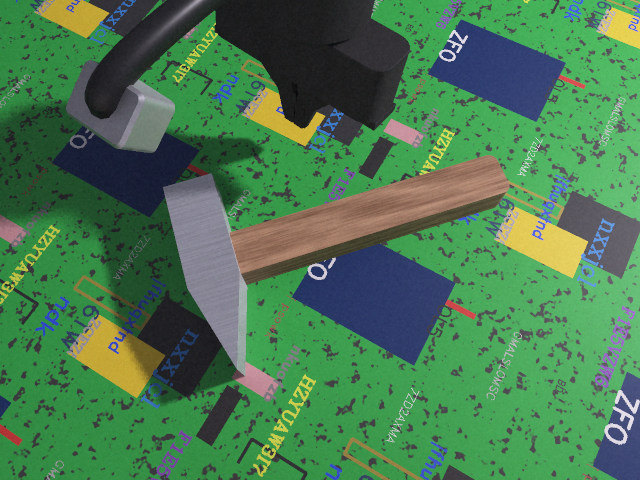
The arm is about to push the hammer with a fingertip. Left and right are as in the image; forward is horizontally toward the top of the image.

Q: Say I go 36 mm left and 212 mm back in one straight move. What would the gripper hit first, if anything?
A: The hammer
